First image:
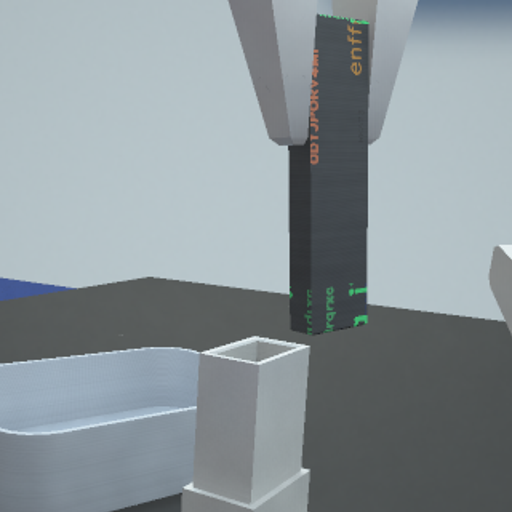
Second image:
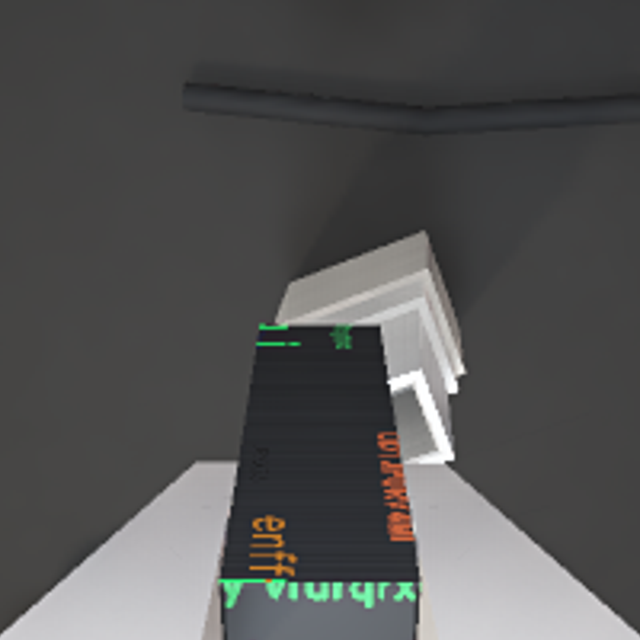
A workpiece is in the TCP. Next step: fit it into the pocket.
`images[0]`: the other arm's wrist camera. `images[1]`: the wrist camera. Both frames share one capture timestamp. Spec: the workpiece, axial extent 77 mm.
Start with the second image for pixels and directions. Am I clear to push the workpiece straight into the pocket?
No. Tilt the workpiece's rear end 4 degrees left, pivoting on its tip. Roll it 22 degrees counterclockwise, as seen from its rear end. Shift the workpiece 0.94 cm right and 1.97 cm away from the camera. Then slide it straight in.
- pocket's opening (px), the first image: [256, 349]
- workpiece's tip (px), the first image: [329, 327]
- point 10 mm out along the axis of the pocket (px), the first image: [258, 313]
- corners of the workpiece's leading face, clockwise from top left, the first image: [292, 330], [344, 320], [364, 324], [311, 335]
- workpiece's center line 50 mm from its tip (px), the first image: [328, 130]
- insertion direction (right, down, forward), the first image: [-0.06, 0.99, 0.13]
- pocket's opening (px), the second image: [360, 441]
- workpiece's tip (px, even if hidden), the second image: [319, 347]
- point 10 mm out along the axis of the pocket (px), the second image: [358, 464]
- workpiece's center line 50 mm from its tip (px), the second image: [319, 491]
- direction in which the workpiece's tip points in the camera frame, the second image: [0.00, -0.49, 0.87]
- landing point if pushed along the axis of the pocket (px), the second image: [324, 330]
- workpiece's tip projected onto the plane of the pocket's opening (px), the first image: [326, 363]
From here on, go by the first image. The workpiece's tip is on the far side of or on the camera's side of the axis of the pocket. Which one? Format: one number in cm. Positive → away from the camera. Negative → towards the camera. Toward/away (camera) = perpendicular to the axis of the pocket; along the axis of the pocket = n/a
-1.11
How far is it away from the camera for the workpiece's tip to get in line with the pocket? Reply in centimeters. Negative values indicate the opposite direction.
+1.11
